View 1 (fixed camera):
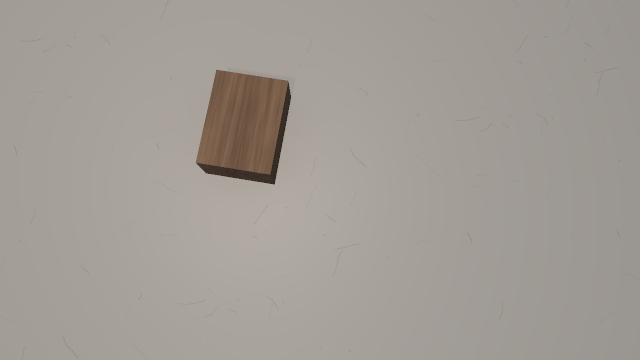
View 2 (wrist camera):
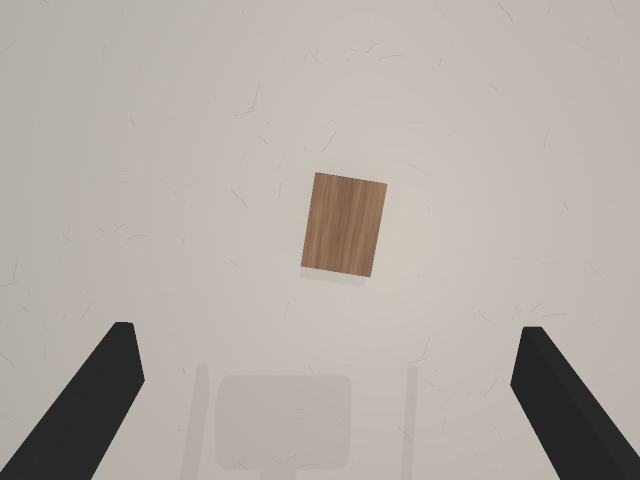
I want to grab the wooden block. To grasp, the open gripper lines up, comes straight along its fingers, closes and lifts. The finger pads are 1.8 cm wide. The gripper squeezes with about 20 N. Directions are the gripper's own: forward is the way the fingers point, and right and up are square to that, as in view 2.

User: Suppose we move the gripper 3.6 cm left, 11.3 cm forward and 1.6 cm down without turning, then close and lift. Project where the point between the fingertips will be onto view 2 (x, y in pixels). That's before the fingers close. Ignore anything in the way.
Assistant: (254, 232)

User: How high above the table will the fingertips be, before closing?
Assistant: 0.6 cm

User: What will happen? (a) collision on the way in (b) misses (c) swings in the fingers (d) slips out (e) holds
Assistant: a

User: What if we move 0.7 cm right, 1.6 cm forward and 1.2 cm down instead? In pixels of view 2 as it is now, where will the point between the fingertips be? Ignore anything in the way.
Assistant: (350, 350)

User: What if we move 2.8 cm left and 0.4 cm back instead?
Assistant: (208, 365)

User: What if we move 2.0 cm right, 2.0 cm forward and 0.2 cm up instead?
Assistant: (397, 304)

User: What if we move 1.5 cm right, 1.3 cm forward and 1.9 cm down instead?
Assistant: (377, 380)

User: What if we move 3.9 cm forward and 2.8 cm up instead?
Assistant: (327, 192)

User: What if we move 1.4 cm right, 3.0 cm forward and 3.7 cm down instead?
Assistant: (367, 387)

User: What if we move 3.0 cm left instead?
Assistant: (201, 352)

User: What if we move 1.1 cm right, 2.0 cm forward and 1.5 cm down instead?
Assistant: (363, 351)
